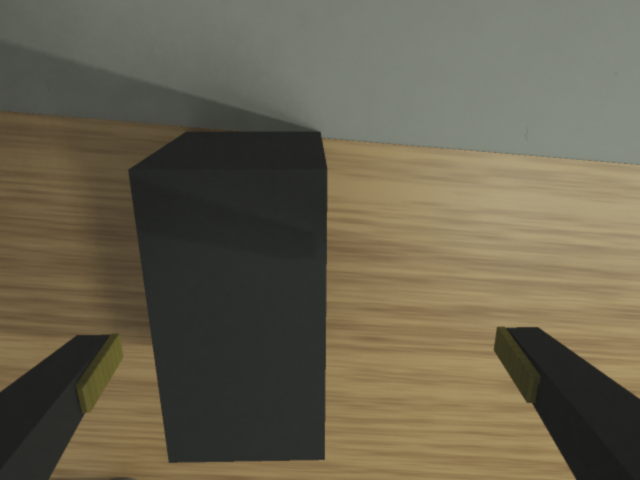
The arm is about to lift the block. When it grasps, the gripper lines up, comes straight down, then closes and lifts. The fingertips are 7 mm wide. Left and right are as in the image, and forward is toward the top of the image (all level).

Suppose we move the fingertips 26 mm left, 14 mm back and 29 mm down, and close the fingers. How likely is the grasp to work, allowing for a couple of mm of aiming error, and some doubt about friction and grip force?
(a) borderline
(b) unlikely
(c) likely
a
